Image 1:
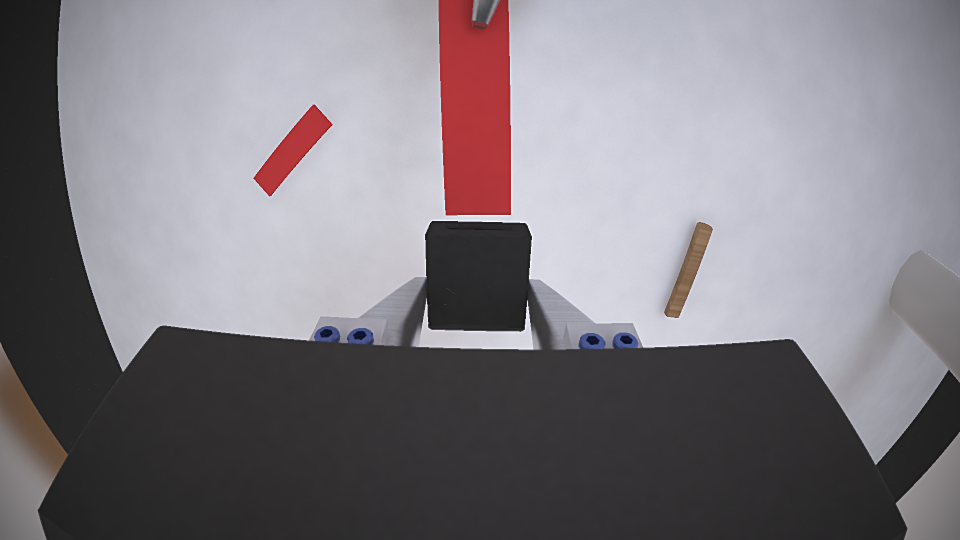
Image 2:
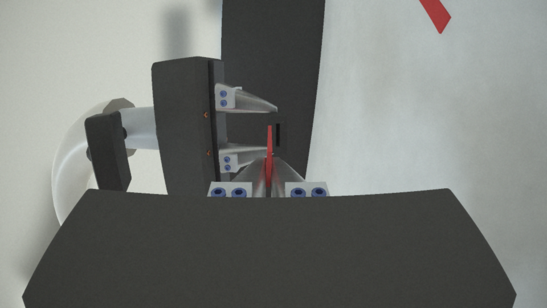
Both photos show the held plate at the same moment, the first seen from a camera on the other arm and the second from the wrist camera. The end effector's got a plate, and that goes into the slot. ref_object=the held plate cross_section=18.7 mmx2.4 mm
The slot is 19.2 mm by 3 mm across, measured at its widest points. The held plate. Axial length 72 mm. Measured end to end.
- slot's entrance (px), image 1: (478, 227)
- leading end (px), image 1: (478, 214)
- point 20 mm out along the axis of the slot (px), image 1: (480, 163)
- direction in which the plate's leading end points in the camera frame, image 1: [0.02, 0.92, 0.38]
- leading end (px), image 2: (269, 137)
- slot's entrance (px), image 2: (277, 135)
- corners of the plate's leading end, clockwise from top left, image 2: (268, 125), (271, 125), (270, 148), (267, 148)
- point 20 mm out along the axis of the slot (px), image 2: (279, 142)
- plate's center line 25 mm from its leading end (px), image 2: (269, 145)
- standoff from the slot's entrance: 6.1 mm
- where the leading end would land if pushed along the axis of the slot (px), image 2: (269, 135)
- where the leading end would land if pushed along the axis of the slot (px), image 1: (477, 234)
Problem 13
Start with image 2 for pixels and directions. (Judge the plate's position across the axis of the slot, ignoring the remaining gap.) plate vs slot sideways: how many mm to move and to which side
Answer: 7.1 mm, right
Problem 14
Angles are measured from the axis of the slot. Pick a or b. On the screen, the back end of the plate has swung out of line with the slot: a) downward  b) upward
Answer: b
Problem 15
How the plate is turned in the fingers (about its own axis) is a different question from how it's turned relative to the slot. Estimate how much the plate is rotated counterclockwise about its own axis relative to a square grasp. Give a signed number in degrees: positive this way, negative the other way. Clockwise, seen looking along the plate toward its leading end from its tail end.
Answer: -3
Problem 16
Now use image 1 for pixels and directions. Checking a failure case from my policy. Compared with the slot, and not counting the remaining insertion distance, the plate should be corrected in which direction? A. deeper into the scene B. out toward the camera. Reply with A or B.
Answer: A
